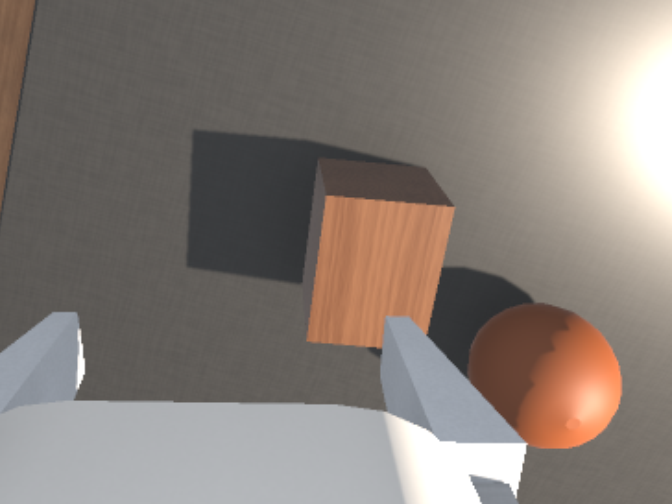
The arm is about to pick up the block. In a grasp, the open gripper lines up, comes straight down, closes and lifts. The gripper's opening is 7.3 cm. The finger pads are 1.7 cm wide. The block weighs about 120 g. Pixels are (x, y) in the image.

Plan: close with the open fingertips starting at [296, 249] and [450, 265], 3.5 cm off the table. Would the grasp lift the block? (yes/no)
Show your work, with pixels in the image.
Way in: clear.
The fingers overlap it by 1.8 cm from their tips.
Width at the pads: 5.4 cm
Once gripped, the pads press on it head-on.
Weight: about 120 g
Center of mass: [368, 250], 0.1 cm horizontally from the middle of where it's gripped
The pads can hold that.
Answer: yes
